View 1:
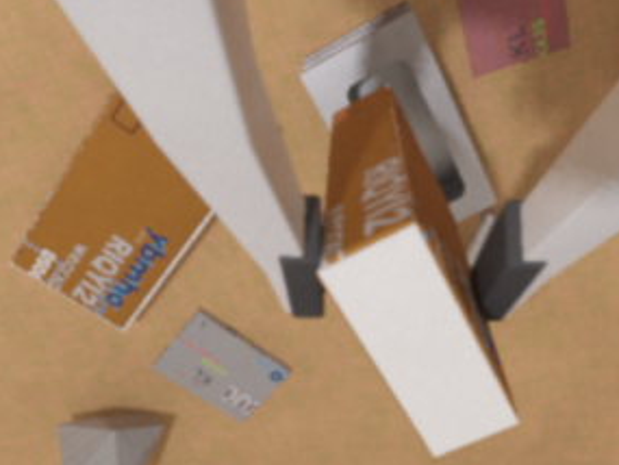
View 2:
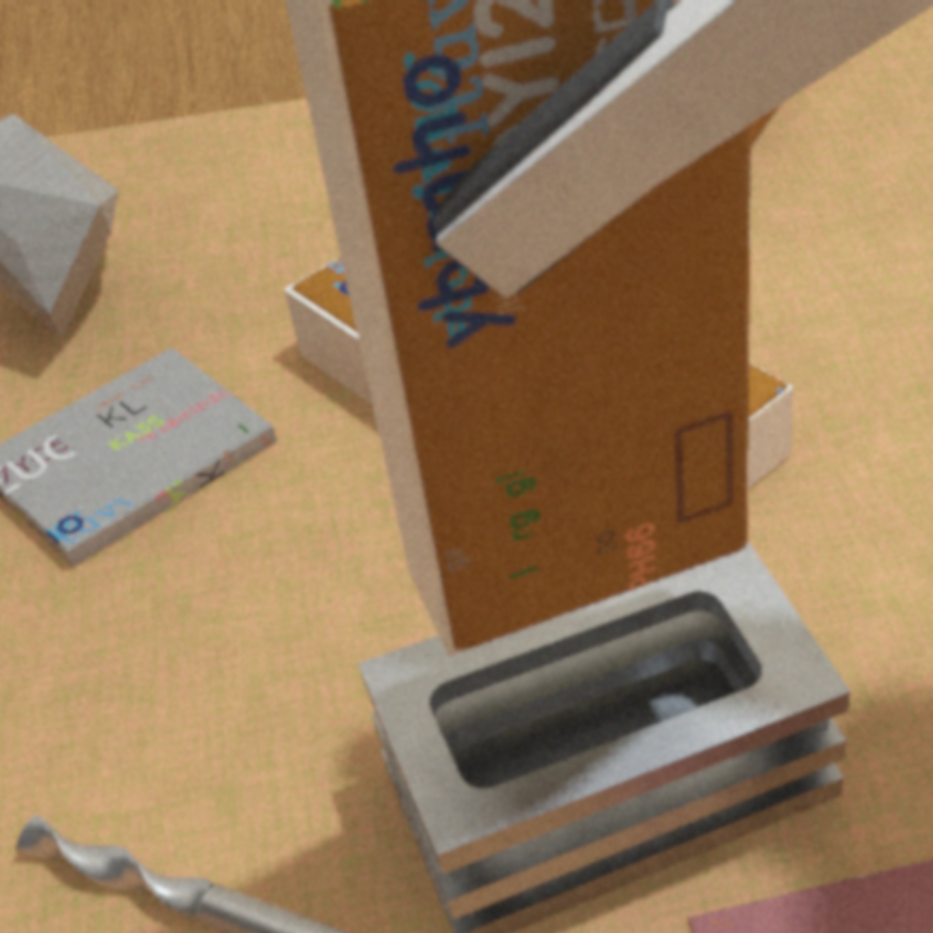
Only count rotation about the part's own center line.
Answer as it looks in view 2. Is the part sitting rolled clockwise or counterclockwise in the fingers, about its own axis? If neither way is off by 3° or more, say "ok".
Counterclockwise

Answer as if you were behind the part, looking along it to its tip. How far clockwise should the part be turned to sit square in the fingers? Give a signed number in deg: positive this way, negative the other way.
30

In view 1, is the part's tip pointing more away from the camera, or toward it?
Away

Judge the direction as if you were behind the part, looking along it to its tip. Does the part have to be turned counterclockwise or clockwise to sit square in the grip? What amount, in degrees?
Clockwise, 30°

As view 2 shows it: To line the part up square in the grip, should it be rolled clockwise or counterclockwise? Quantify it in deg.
Clockwise, 30°
